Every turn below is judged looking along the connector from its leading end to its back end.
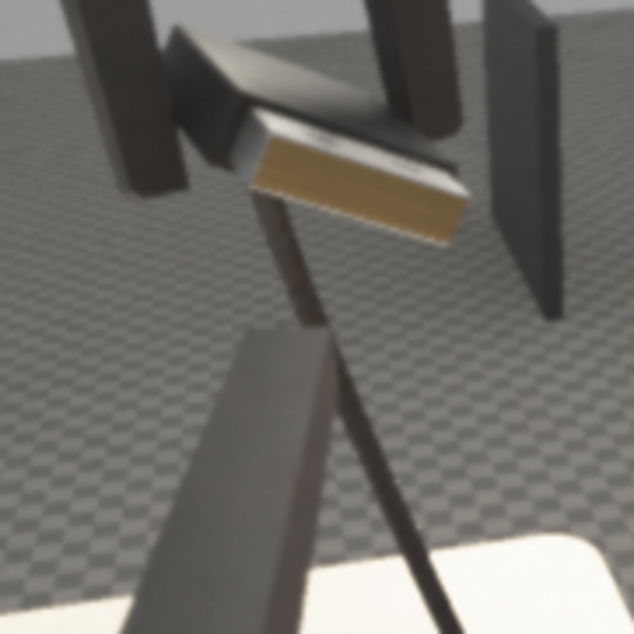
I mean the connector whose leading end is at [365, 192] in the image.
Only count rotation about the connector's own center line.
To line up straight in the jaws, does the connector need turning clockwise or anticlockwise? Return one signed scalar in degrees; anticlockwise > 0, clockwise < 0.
28
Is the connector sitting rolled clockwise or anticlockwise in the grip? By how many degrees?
Clockwise, 28°
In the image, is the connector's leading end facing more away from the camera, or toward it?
Toward
